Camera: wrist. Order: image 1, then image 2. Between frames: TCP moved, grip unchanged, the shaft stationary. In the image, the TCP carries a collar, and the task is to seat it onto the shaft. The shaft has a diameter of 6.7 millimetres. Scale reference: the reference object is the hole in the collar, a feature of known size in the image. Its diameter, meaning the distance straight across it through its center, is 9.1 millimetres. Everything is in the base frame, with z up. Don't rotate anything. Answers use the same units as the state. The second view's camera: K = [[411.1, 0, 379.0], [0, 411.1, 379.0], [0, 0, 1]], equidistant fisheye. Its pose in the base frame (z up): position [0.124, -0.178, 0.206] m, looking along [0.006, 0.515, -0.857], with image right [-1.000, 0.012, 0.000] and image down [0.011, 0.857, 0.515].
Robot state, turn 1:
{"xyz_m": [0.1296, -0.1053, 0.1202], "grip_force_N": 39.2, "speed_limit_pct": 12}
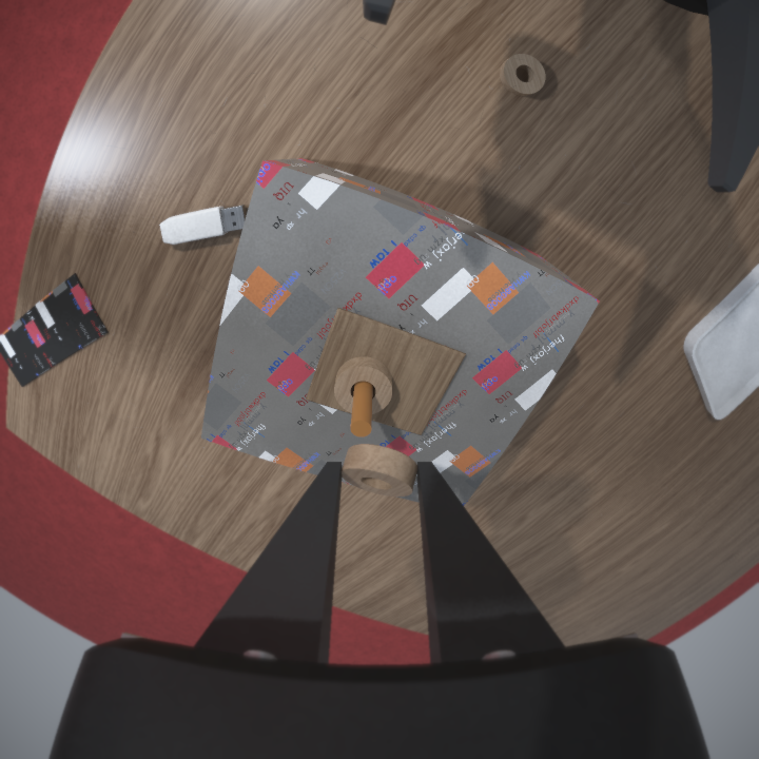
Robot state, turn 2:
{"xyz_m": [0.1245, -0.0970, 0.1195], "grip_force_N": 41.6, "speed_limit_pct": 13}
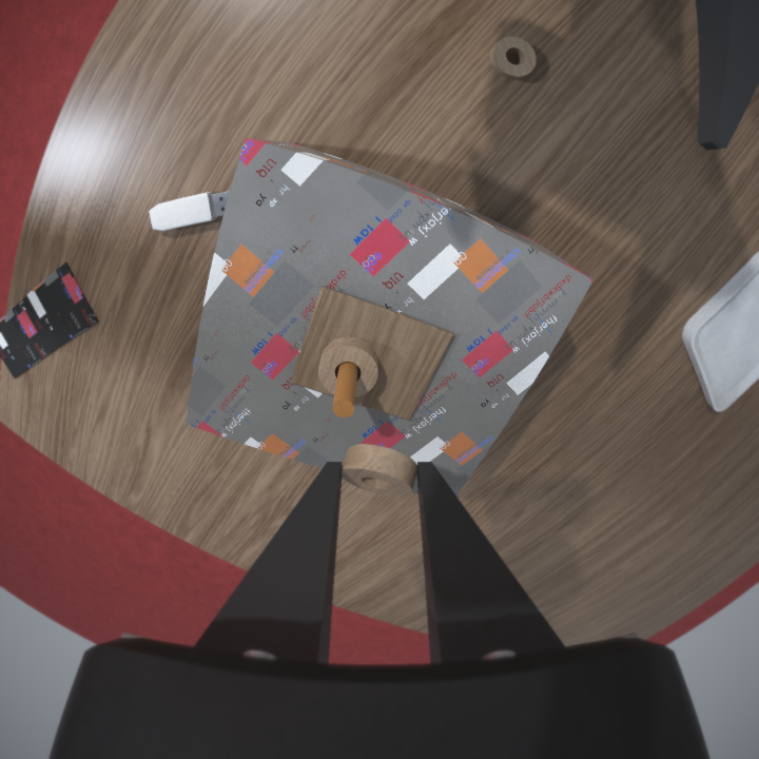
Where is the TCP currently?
[0.1245, -0.0970, 0.1195]
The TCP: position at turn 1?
[0.1296, -0.1053, 0.1202]
